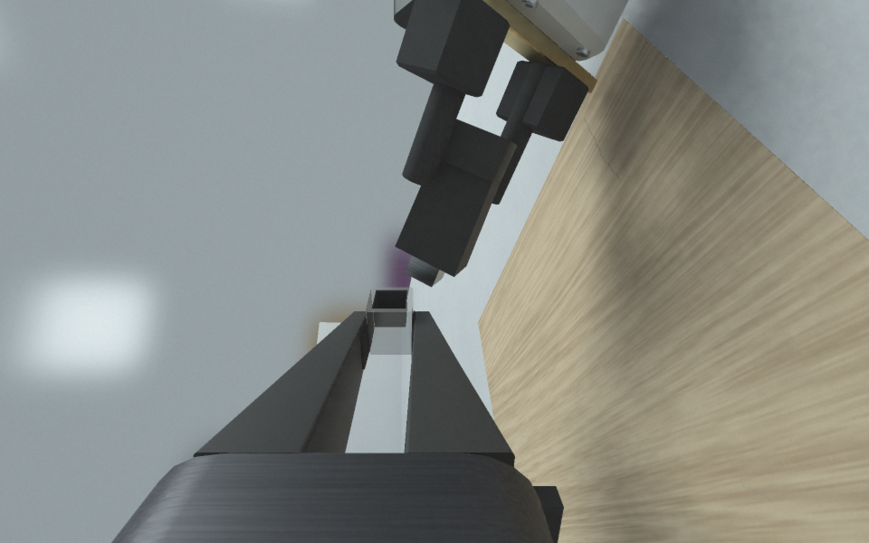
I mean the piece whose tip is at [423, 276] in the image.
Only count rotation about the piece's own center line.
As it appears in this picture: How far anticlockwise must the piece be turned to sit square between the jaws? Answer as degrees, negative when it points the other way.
-31
